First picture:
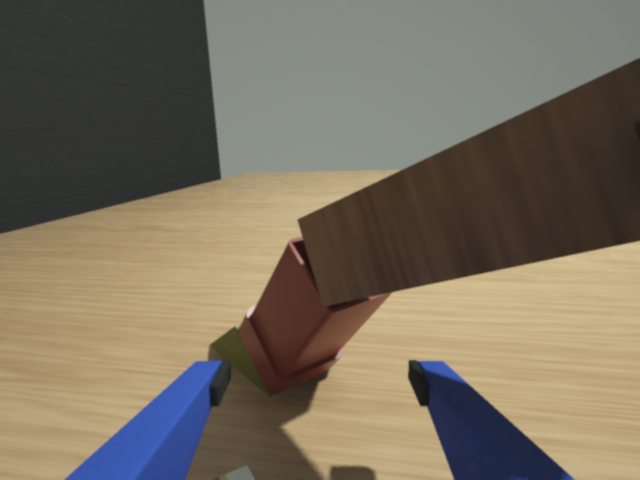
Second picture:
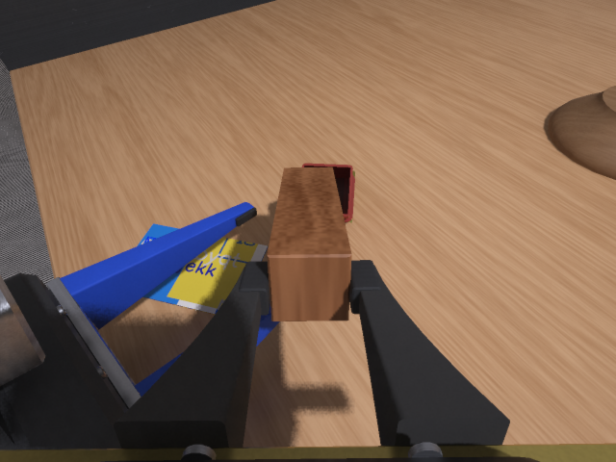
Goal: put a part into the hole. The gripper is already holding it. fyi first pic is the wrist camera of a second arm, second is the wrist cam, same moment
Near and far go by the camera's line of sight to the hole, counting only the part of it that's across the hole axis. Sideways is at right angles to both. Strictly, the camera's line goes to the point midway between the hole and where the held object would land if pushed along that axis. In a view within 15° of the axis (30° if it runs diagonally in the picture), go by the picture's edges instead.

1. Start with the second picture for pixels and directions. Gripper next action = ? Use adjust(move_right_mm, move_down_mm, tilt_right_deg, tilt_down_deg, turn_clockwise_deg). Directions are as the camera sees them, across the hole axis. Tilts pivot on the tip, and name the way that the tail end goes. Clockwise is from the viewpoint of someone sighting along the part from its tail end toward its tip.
adjust(8.2, -1.3, -6, -26, 3)
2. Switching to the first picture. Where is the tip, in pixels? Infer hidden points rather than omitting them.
(339, 254)
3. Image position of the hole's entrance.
(342, 265)
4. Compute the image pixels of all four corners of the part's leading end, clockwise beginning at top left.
(298, 222), (353, 211), (376, 283), (322, 303)
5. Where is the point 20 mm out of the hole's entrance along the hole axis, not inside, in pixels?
(371, 224)
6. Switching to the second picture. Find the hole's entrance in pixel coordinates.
(325, 189)
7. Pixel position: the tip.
(308, 190)
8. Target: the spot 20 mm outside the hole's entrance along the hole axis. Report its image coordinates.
(323, 185)
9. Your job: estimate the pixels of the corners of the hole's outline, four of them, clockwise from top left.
(304, 165), (350, 167), (347, 214), (301, 211)
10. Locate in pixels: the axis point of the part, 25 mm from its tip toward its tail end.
(308, 209)
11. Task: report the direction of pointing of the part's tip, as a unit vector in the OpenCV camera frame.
[0.00, -0.45, 0.90]
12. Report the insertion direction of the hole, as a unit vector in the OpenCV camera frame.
[0.11, 0.00, 0.99]
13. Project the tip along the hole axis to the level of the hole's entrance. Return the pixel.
(310, 192)
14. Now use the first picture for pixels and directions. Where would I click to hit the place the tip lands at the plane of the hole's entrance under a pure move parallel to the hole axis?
(325, 275)
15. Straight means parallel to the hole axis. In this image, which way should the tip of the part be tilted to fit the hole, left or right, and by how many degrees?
Right, 26 degrees
